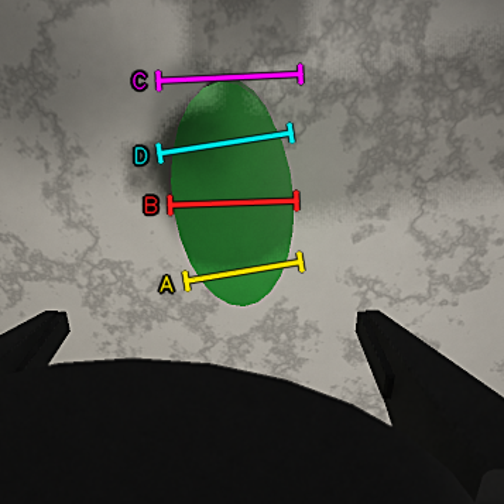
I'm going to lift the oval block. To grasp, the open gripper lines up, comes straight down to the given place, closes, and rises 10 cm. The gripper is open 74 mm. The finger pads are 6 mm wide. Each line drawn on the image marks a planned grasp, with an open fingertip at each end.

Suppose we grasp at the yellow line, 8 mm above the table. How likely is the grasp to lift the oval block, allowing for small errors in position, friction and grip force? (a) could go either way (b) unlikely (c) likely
b
